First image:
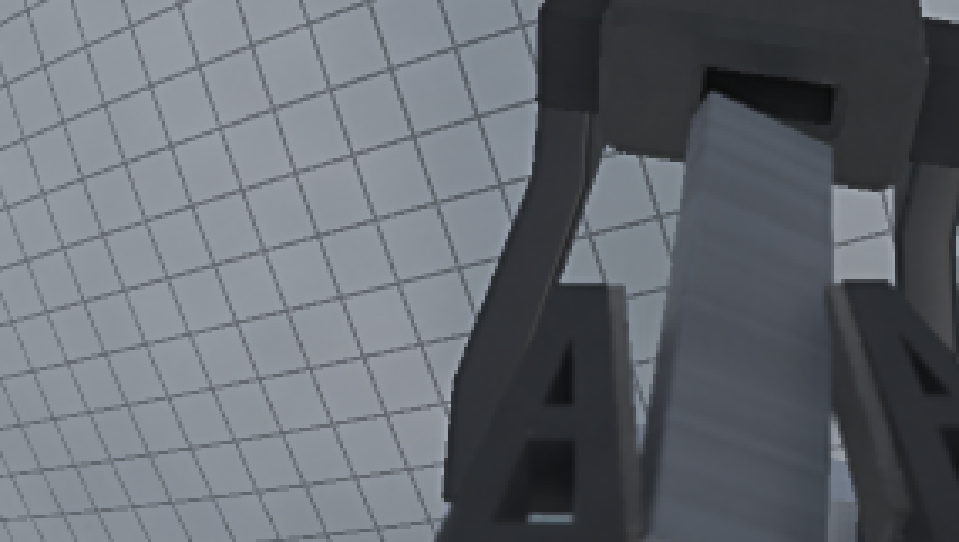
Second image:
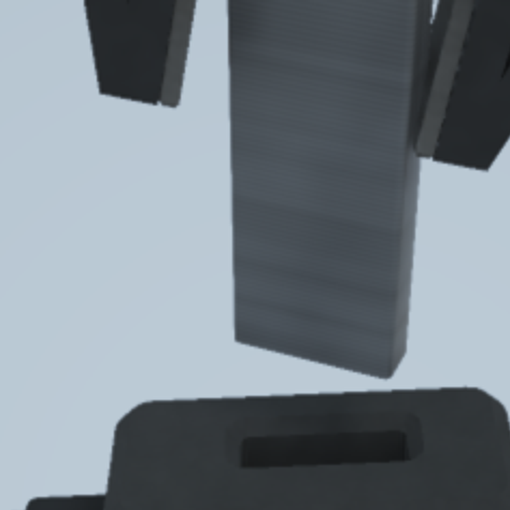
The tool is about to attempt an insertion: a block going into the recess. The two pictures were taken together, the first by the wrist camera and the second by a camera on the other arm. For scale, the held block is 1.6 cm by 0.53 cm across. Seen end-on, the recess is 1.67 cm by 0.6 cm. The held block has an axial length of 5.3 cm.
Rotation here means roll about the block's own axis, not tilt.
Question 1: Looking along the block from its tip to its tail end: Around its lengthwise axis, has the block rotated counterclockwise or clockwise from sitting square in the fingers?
Counterclockwise
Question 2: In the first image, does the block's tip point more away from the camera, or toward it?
Away
